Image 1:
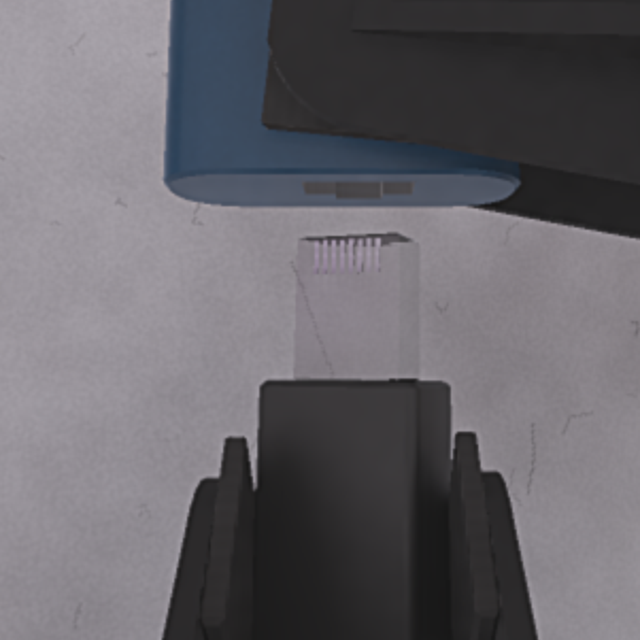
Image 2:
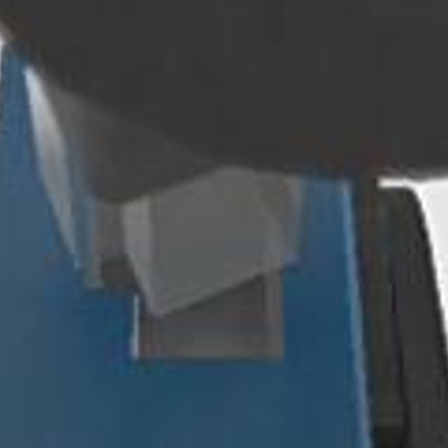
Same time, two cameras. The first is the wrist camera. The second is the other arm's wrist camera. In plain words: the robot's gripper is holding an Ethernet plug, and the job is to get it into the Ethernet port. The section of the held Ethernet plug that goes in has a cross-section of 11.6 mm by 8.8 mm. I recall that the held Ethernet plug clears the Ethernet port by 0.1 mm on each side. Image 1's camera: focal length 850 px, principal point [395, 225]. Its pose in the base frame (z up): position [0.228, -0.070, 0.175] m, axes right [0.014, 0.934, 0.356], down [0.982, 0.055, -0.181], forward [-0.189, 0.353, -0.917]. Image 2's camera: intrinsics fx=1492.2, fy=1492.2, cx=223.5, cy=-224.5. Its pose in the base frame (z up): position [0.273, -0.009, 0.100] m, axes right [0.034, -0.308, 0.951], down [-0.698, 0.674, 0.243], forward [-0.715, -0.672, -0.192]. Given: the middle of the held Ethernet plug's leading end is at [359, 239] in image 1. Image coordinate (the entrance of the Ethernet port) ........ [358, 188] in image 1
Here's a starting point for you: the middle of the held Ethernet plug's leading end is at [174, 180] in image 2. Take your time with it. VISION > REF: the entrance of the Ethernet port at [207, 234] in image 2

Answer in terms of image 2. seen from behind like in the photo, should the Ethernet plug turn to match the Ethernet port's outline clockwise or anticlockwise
clockwise
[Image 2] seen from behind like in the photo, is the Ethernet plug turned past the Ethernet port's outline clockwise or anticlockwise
anticlockwise
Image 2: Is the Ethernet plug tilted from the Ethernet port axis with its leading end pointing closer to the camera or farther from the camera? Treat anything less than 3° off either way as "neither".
neither
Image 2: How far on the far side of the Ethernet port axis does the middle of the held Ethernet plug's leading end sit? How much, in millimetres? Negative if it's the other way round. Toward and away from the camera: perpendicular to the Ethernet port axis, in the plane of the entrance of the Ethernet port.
-0.1
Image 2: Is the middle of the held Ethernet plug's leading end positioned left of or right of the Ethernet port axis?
Left
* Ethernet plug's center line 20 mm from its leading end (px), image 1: [356, 429]
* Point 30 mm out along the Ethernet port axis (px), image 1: [358, 477]
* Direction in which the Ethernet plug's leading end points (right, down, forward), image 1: [0.01, -0.99, 0.17]
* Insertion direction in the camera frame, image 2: [-0.02, 0.70, 0.71]
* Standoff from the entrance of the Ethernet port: 5.3 mm
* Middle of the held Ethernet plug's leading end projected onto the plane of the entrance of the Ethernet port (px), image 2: [175, 236]
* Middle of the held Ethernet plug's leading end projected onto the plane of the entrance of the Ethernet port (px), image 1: [359, 191]
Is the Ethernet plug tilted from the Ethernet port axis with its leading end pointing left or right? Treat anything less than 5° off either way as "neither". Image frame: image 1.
neither
